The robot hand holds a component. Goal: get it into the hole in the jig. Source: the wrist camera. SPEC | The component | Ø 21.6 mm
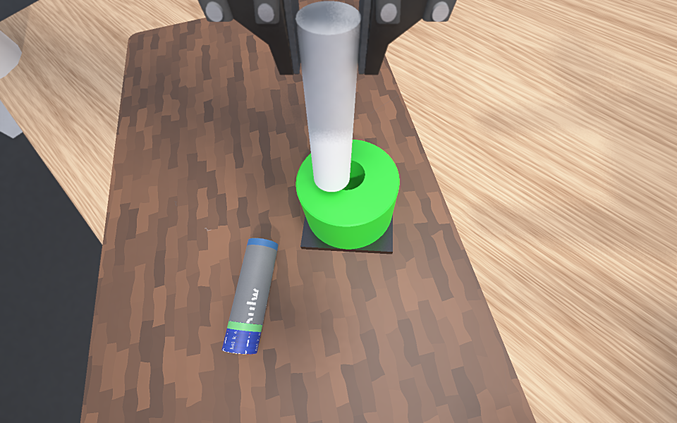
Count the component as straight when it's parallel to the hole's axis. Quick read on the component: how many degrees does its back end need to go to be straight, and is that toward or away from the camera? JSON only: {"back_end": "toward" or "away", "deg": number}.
{"back_end": "toward", "deg": 2.8}
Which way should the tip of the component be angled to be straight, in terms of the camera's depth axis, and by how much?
Away from the camera, 2.8°
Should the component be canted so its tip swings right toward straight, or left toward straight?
Right
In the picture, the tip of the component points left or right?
left
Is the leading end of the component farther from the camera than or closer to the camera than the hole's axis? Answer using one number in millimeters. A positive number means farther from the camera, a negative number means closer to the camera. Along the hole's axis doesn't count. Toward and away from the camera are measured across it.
-5.1
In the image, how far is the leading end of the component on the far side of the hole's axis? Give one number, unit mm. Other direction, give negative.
-5.1
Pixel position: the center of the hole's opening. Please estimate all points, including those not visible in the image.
(346, 174)
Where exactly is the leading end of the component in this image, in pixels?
(331, 177)
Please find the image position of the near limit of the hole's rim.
(348, 190)
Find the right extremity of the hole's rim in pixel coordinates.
(365, 172)
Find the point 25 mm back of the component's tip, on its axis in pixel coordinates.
(331, 147)
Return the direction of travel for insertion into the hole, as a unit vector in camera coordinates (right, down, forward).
[0.07, 0.44, 0.89]
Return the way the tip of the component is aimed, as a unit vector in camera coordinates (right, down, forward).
[0.00, 0.49, 0.87]
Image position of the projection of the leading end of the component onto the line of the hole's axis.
(346, 168)
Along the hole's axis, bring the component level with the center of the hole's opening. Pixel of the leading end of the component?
(332, 183)
